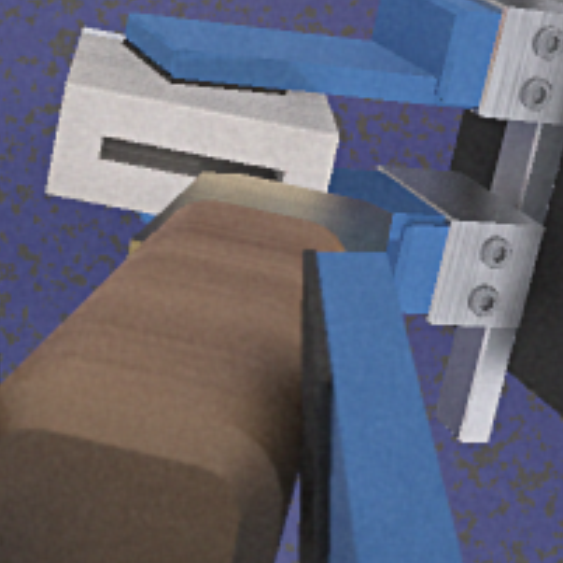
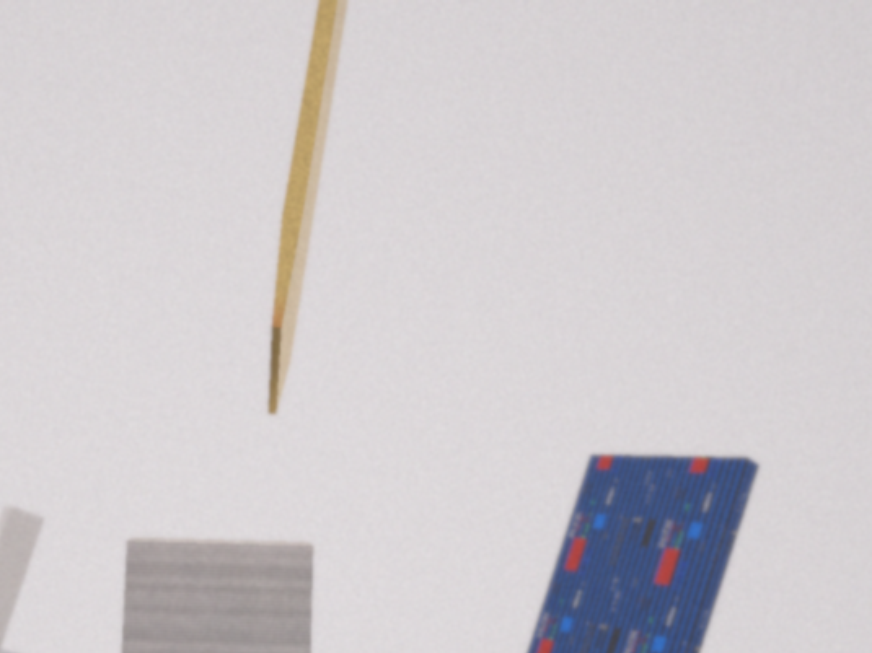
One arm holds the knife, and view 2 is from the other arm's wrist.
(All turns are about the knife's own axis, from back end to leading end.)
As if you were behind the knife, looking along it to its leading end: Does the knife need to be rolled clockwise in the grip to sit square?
no
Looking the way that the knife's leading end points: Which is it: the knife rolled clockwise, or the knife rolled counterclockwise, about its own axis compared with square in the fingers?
clockwise
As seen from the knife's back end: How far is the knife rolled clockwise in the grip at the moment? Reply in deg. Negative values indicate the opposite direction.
11
